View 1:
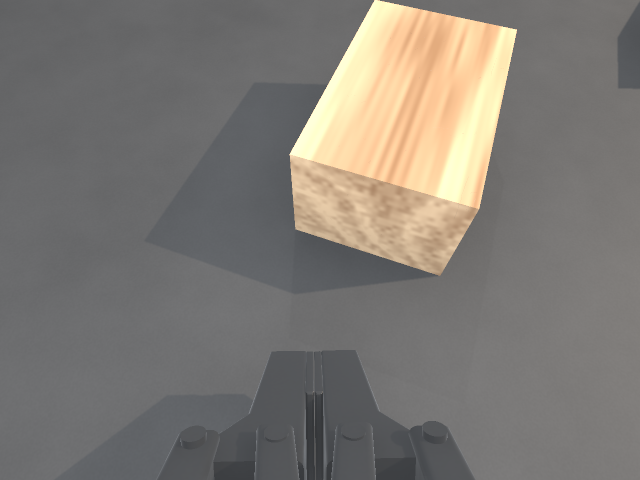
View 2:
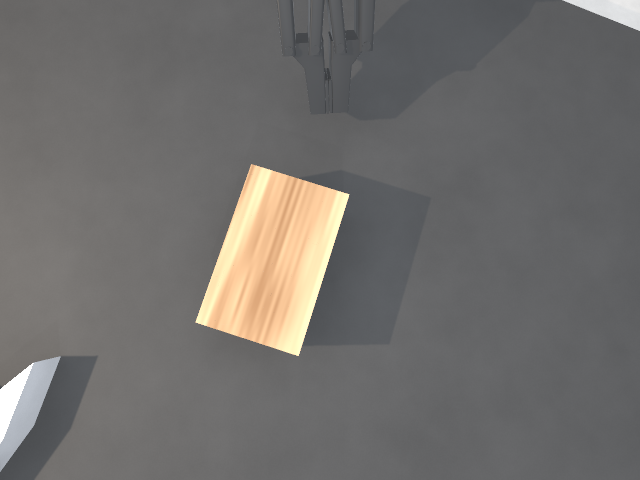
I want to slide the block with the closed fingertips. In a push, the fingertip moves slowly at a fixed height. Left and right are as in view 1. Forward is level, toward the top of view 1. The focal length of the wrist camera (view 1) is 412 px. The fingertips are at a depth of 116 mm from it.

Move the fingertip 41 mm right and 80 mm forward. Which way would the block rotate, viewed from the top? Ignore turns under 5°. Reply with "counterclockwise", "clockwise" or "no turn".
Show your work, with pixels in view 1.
The push goes from (314, 389) to (422, 171).
In view 1, it goes mostly up.
The center of mass is at (405, 129). Projected to the push's height, it's at (404, 135).
The push's line passes right of the center of mass.
Pushing up, right of the center of mass, turns it counterclockwise.
Answer: counterclockwise

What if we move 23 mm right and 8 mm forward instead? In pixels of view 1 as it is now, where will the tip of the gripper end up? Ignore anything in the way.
(391, 359)
